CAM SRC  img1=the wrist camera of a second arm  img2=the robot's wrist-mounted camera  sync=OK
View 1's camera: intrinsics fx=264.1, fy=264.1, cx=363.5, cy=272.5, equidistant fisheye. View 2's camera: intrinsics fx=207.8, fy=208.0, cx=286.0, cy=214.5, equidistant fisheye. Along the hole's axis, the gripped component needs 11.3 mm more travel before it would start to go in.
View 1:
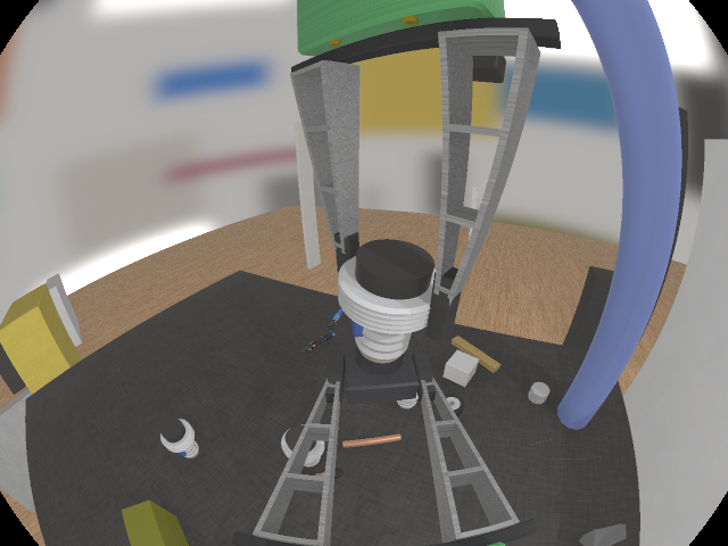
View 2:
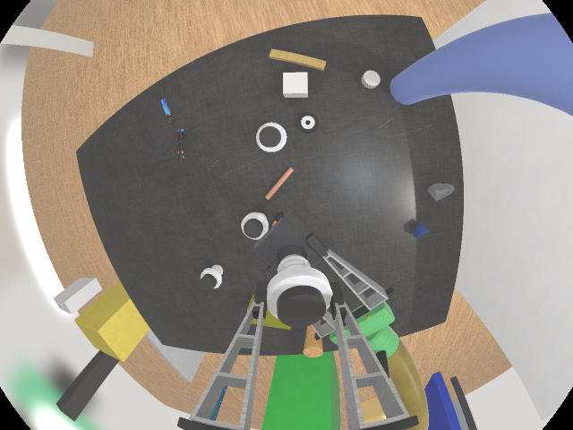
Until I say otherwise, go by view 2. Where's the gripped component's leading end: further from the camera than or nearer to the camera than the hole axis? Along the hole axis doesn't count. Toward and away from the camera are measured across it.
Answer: further
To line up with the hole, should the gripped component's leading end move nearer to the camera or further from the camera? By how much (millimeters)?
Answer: nearer, 1.6 mm
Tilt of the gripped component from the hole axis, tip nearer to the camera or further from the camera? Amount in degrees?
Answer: 0°
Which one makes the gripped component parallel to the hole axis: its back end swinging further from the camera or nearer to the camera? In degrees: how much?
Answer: 0°
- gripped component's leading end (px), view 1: [380, 345]
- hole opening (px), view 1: [379, 355]
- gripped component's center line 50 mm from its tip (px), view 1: [393, 274]
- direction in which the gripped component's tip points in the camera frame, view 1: [-0.07, 0.83, 0.56]
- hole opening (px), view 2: [291, 258]
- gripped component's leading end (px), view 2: [293, 266]
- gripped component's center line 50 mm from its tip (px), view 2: [300, 303]
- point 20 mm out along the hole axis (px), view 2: [291, 270]
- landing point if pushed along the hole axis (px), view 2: [293, 259]
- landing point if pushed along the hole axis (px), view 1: [380, 358]
